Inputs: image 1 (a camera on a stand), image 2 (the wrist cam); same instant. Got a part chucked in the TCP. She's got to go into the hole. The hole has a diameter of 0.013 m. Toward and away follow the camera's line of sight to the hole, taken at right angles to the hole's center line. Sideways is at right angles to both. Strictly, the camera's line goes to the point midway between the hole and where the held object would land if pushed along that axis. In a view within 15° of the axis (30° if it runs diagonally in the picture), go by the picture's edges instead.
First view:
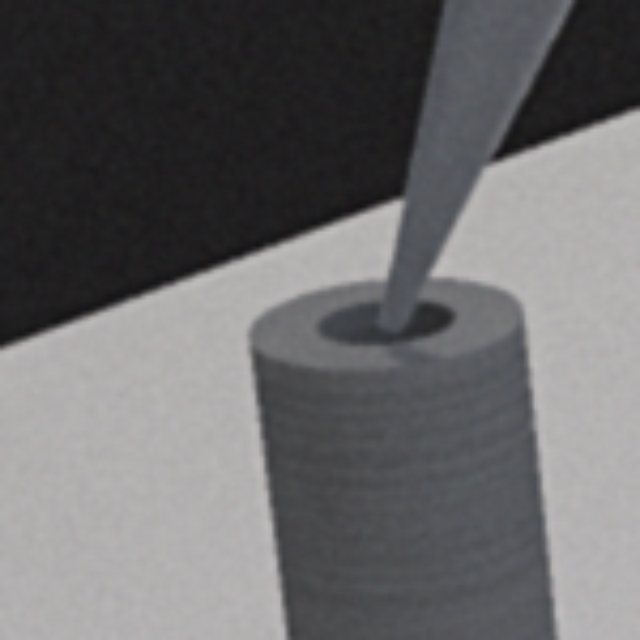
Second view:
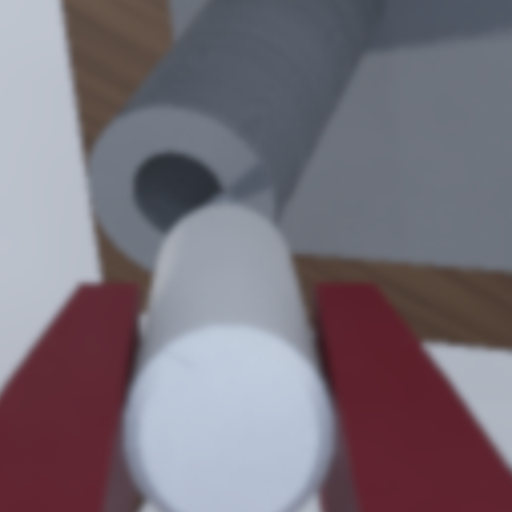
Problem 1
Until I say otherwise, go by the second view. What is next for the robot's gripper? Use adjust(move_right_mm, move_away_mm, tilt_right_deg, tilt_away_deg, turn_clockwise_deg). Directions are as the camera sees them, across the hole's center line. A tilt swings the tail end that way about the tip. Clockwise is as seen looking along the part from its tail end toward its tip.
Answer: adjust(-5.2, 4.5, -4, 29, 0)
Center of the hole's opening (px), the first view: [386, 322]
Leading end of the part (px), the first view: [390, 323]
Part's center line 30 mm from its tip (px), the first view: [480, 72]
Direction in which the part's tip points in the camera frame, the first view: [-0.37, 0.67, 0.64]
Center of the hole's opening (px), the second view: [178, 196]
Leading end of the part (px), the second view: [223, 202]
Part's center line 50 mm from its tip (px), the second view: [224, 280]
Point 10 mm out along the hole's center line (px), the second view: [152, 237]
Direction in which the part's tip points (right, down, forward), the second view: [0.00, 0.07, 1.00]
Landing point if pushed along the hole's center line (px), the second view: [228, 194]
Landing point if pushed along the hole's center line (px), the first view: [393, 345]

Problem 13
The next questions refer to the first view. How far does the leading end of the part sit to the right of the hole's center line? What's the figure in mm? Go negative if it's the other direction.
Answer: 0.4
